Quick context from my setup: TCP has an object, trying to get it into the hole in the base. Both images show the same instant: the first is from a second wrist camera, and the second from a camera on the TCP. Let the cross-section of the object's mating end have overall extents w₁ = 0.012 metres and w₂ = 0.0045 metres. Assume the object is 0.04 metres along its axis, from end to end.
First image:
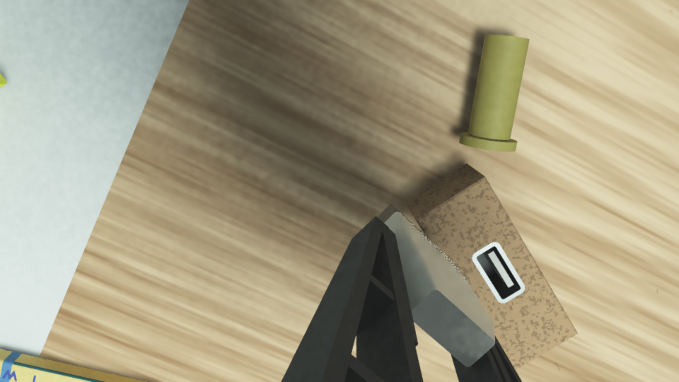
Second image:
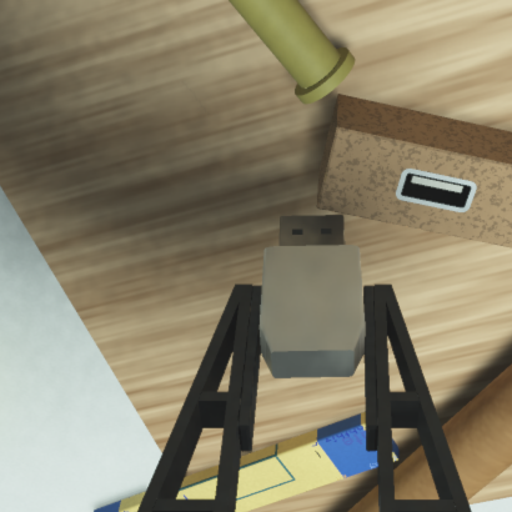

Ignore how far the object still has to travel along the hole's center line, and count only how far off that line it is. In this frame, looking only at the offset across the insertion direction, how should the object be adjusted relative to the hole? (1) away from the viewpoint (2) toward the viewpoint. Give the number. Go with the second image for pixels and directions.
2
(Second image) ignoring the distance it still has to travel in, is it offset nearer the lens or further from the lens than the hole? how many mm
further from the lens, 6.1 mm
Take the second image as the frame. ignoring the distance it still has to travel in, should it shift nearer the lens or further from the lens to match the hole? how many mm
nearer the lens, 6.1 mm
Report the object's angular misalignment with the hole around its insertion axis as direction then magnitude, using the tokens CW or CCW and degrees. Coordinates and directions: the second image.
CCW 13
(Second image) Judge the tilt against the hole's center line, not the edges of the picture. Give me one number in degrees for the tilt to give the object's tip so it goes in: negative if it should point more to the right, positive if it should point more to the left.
-2°
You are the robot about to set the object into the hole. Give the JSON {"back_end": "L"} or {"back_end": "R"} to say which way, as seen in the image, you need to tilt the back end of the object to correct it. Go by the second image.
{"back_end": "L"}
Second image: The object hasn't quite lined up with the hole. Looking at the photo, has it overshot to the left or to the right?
It has overshot to the left.
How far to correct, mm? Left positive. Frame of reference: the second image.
-23.4 mm
